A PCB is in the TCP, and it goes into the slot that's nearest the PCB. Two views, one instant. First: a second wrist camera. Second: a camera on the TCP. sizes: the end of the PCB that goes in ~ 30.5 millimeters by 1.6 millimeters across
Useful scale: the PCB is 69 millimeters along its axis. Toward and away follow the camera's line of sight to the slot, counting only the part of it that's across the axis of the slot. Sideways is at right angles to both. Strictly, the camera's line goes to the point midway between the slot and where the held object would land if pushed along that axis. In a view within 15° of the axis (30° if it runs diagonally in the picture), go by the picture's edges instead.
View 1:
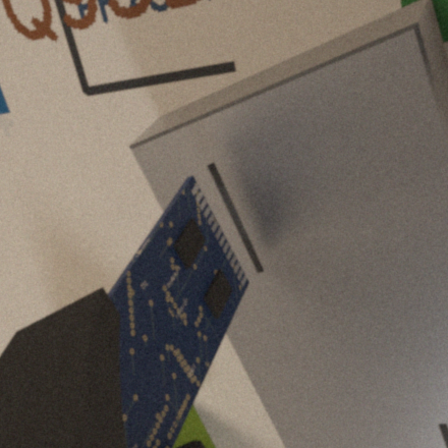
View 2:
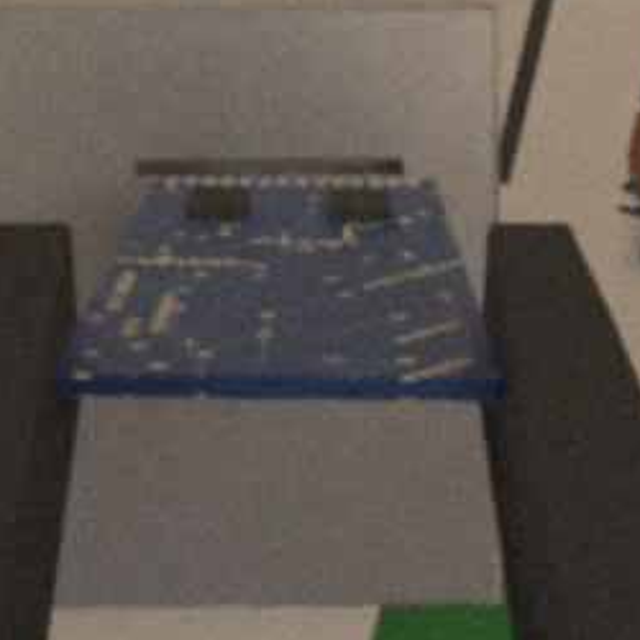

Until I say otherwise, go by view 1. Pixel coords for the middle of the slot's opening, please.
[236, 220]
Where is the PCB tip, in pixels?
[220, 231]
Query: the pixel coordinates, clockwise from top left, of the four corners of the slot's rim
[207, 165], [213, 163], [264, 271], [257, 273]
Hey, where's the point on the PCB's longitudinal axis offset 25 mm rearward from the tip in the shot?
[183, 296]
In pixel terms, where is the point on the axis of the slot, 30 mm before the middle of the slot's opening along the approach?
[193, 286]
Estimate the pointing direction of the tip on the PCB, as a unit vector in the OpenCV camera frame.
[0.38, -0.67, 0.64]
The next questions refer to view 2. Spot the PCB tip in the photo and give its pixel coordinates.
[295, 185]
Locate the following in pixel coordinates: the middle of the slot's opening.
[270, 168]
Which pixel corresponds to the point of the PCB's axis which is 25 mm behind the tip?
[290, 237]
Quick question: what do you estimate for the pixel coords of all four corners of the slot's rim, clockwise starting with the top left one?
[136, 160], [403, 158], [403, 175], [136, 177]
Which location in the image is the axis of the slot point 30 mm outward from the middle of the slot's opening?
[281, 226]
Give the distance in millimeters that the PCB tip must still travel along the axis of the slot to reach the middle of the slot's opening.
10 mm
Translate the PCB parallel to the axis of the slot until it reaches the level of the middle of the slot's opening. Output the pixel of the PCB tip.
[290, 168]
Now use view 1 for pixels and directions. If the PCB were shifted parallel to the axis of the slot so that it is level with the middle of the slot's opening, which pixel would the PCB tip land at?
[233, 212]
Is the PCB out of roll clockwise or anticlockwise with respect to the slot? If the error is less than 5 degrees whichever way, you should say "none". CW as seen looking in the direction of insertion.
none
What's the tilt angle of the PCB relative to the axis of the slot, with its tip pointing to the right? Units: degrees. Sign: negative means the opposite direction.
-3
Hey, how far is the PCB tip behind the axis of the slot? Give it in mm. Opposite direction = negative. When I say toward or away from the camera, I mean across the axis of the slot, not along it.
-1
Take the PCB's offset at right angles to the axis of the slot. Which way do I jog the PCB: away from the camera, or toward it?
away
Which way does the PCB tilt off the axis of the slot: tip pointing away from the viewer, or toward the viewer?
toward
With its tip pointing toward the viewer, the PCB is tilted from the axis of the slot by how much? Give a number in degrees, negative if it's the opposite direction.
2
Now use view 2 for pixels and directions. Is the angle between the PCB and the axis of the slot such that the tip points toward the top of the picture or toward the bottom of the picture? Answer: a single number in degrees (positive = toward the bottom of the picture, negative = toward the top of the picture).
0
